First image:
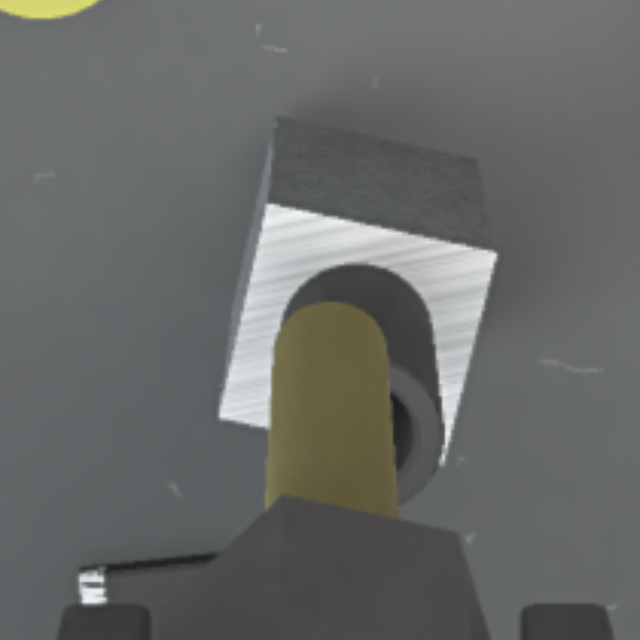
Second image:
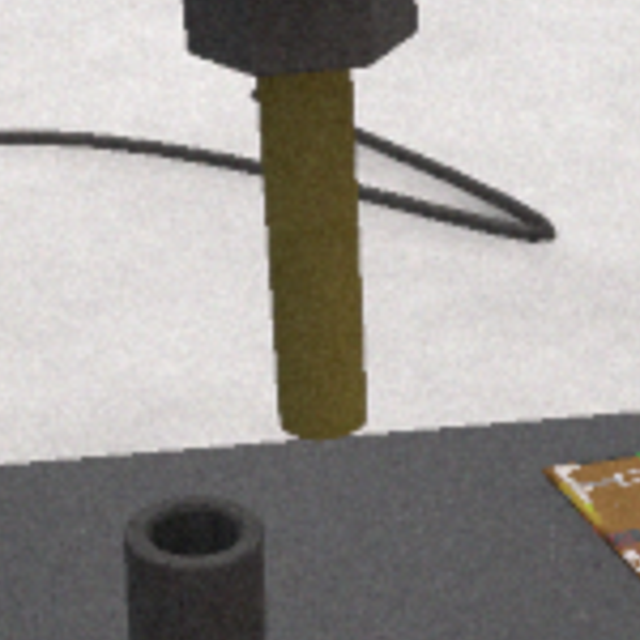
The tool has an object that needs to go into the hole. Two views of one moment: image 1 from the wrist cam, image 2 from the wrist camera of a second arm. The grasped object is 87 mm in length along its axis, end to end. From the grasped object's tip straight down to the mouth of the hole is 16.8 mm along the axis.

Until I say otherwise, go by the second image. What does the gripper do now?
Tilt the object's tail end 3° to the right, pivoting on its tip. Move the object 1.7 cm to the left. Then guide it straight in.
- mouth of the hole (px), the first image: (358, 437)
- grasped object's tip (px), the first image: (330, 354)
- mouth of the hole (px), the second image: (194, 529)
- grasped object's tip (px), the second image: (323, 419)
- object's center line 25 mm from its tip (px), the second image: (313, 241)
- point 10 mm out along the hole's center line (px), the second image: (192, 464)
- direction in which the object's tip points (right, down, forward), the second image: [0.08, 0.90, 0.42]
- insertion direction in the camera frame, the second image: [0.02, 0.90, 0.42]
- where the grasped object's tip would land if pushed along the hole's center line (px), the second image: (322, 530)
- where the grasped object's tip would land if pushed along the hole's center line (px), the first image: (330, 293)
